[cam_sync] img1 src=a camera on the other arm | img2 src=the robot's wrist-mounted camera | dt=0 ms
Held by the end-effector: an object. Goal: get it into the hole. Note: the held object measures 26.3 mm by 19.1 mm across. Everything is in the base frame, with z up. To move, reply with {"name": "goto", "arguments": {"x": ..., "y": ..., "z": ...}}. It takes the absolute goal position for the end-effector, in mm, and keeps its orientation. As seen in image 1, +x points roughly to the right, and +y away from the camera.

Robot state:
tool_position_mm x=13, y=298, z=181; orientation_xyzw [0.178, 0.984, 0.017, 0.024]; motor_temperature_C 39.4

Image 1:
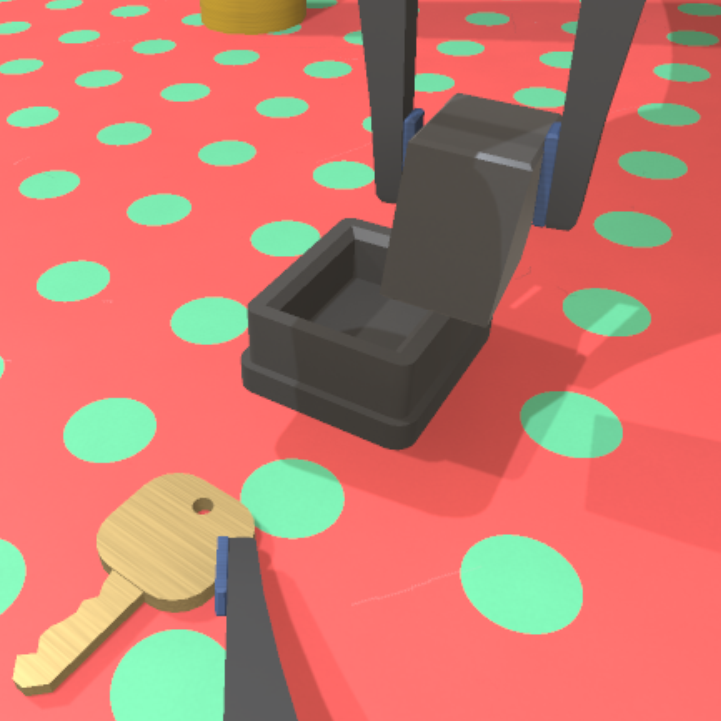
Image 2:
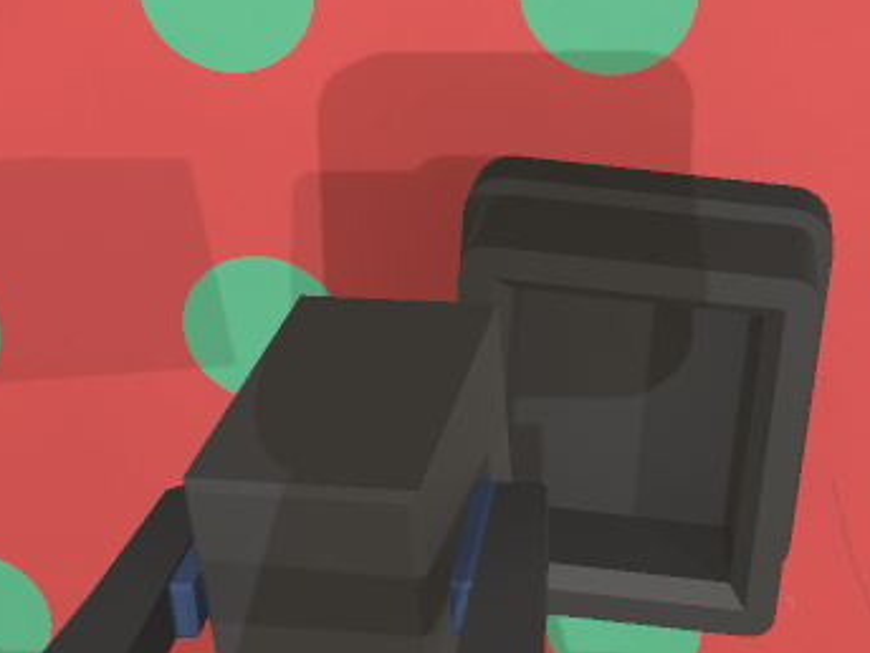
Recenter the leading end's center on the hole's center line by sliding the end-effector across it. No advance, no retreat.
{"name": "goto", "arguments": {"x": -1, "y": 317, "z": 181}}
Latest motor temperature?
39.4 C
